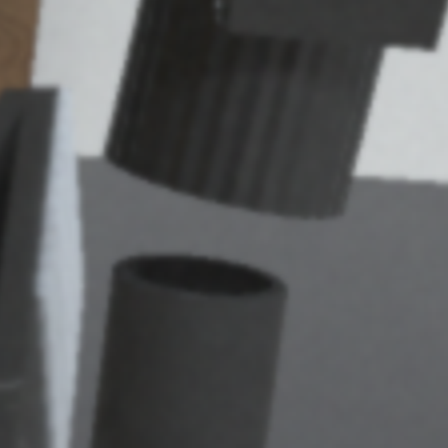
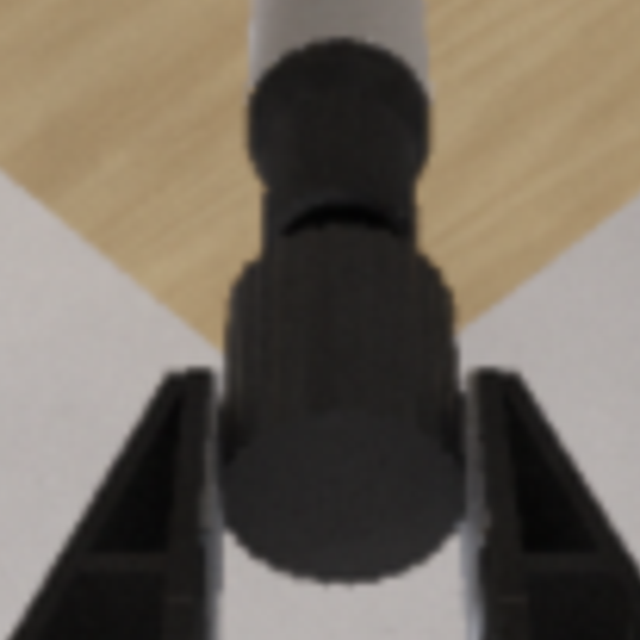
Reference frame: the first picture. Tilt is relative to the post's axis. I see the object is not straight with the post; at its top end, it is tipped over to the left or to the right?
It is tipped to the right.
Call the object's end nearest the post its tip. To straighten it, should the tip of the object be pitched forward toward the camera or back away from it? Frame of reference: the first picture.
The tip should be pitched back away from the camera.
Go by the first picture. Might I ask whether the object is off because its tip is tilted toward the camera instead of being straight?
Yes
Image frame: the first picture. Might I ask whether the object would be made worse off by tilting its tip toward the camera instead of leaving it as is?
Yes
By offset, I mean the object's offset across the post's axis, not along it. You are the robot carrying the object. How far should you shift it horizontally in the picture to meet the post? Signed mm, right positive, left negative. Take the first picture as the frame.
-0.9 mm
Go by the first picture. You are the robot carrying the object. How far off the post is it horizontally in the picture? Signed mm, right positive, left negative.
+0.9 mm
